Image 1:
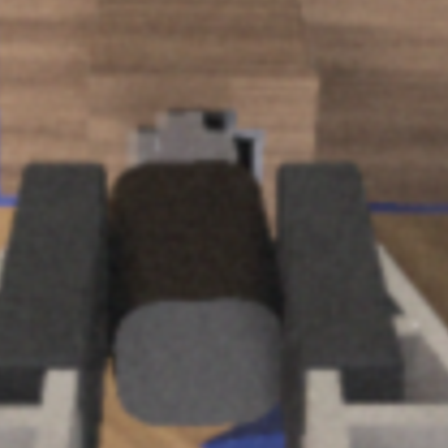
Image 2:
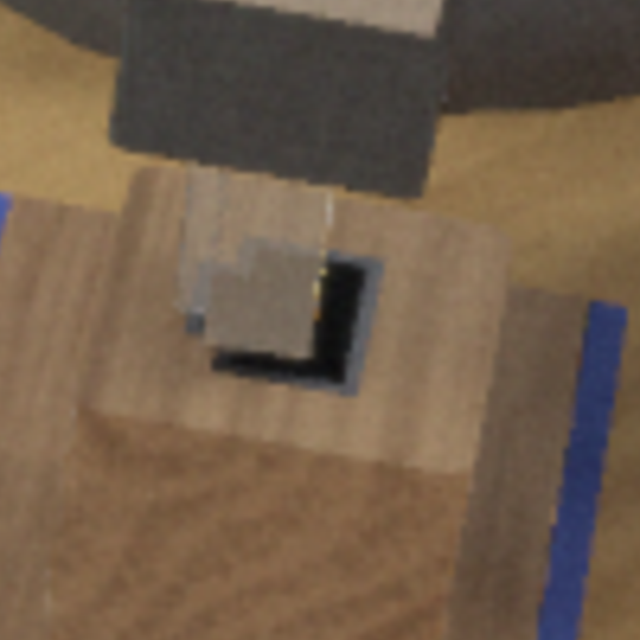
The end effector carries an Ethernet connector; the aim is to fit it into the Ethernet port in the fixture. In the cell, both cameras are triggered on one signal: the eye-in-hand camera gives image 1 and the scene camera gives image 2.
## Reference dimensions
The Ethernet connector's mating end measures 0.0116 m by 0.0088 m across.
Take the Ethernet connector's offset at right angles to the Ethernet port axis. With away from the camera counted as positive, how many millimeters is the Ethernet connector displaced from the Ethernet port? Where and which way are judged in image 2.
-2 mm
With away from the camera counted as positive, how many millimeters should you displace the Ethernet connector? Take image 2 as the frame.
2 mm
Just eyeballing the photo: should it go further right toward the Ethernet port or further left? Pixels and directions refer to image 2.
It should go further right.
